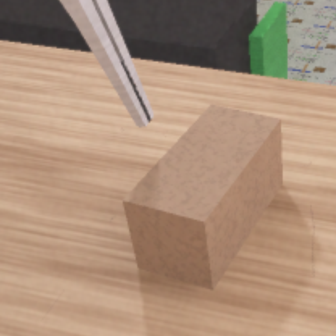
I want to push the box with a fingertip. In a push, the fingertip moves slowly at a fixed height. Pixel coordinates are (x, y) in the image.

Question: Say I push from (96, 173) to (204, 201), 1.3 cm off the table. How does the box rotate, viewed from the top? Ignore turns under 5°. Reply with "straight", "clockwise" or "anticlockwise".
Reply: straight
